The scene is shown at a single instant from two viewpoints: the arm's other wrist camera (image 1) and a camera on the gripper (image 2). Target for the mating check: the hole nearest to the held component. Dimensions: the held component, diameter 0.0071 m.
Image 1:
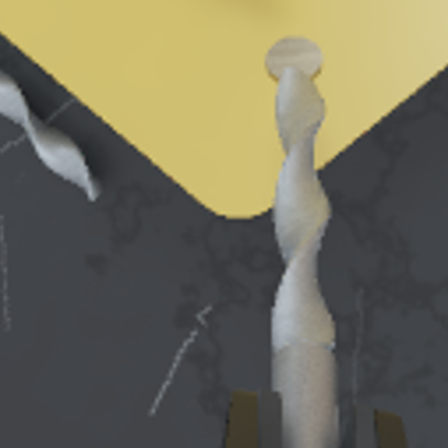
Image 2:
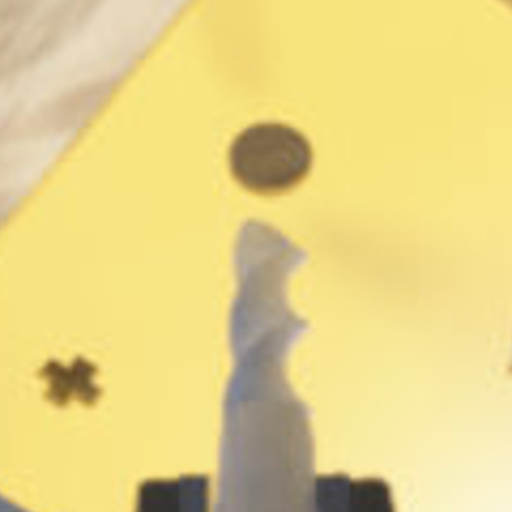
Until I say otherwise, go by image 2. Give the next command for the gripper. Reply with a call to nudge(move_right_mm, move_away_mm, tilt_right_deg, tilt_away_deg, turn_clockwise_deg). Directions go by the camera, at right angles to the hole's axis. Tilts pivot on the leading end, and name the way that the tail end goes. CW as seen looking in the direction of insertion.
nudge(-0.3, -3.3, 0, 11, 0)
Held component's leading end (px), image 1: [300, 82]
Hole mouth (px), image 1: [294, 62]
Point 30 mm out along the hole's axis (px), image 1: [304, 185]
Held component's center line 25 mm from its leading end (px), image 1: [302, 221]
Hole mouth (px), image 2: [270, 159]
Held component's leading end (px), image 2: [270, 243]
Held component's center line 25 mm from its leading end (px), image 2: [268, 341]
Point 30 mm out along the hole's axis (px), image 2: [265, 318]
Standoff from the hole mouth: 11.0 mm
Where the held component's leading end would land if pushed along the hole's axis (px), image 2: [272, 188]
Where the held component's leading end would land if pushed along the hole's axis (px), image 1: [297, 42]

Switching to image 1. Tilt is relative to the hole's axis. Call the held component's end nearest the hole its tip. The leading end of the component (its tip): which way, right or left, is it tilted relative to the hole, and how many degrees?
Right, 3°

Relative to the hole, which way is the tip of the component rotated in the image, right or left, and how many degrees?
Right, 3 degrees
